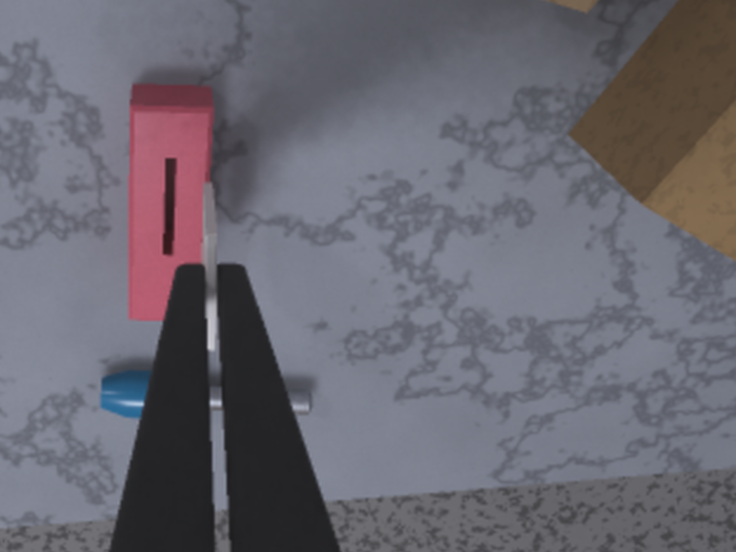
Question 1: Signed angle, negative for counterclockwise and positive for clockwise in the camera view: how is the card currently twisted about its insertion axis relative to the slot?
-2°
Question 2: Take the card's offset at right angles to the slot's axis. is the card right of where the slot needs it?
yes
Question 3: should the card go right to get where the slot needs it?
no
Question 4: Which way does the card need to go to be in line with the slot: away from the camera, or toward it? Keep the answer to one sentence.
It needs to go toward the camera.
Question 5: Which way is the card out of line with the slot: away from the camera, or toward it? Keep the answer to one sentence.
It is out of line away from the camera.
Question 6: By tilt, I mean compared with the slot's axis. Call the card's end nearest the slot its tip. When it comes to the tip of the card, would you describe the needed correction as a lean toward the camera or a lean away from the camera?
Toward
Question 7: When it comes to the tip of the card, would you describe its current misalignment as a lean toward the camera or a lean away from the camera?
Away
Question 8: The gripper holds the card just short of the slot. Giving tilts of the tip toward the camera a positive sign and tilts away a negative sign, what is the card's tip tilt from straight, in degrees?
-7°
